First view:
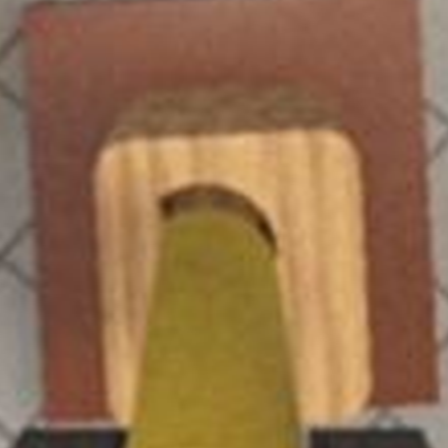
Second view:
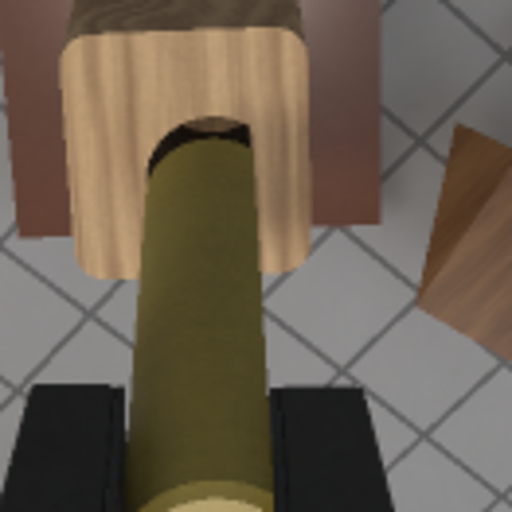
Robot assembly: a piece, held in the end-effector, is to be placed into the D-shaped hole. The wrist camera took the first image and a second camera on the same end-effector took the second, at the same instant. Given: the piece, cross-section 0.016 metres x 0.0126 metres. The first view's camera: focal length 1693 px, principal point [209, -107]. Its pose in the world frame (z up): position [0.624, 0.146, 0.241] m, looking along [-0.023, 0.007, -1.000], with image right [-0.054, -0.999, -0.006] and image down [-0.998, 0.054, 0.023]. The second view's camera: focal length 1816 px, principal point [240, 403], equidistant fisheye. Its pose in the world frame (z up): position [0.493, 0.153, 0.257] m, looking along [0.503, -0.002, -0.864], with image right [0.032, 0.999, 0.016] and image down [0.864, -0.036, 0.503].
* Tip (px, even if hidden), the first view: [205, 280]
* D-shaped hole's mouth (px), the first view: [204, 255]
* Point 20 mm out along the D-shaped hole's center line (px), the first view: [203, 302]
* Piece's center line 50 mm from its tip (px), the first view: [199, 442]
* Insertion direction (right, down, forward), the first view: [0.01, -0.02, 1.00]
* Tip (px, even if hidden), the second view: [213, 197]
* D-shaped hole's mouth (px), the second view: [213, 178]
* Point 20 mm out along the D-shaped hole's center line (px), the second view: [214, 247]
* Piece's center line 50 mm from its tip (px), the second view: [214, 410]
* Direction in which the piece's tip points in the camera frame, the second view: [-0.02, -0.50, 0.86]
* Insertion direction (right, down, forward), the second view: [-0.02, -0.50, 0.86]
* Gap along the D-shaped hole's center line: 7.7 mm
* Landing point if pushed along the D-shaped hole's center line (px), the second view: [213, 172]
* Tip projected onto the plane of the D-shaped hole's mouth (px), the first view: [205, 263]

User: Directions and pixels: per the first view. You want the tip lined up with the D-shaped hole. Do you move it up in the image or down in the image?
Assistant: Up

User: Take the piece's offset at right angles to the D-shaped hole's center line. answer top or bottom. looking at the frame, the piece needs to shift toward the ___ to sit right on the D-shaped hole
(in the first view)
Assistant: top

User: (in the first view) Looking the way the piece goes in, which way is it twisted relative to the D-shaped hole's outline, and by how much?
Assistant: Clockwise, 3°

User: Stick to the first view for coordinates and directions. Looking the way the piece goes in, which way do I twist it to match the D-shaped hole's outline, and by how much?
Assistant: Counterclockwise, 3°

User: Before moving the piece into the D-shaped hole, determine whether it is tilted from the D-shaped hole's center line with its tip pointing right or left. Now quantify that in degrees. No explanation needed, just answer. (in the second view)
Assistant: 0°
